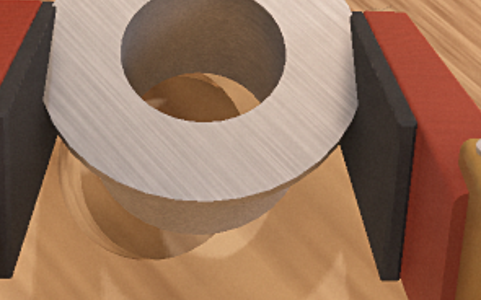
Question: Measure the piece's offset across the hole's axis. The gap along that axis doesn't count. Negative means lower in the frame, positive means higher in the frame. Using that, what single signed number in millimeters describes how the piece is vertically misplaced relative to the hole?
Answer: +1.9 mm
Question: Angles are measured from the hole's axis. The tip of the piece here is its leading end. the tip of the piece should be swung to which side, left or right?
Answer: right
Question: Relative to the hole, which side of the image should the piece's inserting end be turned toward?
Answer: Right
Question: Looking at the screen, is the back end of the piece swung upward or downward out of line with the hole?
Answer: upward
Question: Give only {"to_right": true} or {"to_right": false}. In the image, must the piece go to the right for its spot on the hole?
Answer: {"to_right": false}
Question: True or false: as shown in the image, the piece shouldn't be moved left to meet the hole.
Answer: False
